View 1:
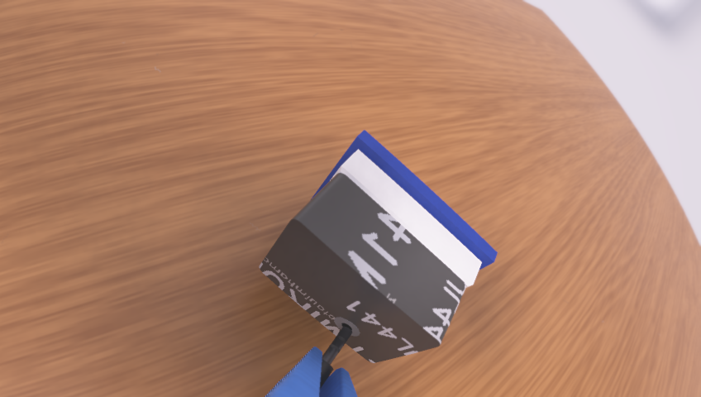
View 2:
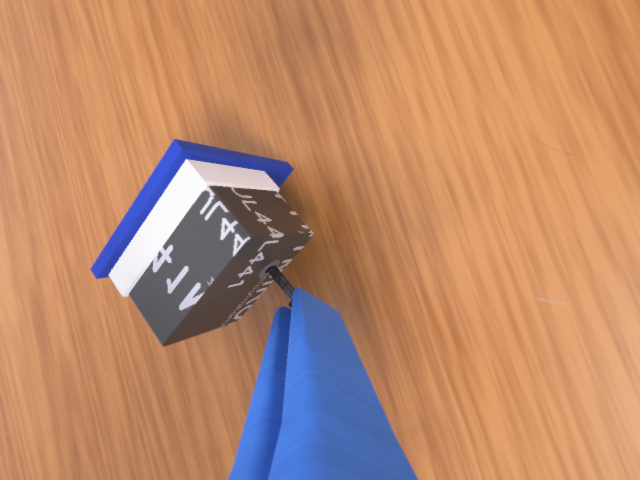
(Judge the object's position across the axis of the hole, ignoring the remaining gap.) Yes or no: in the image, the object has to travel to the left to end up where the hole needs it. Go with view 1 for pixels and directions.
Yes

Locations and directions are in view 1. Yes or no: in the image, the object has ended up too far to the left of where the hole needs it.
No
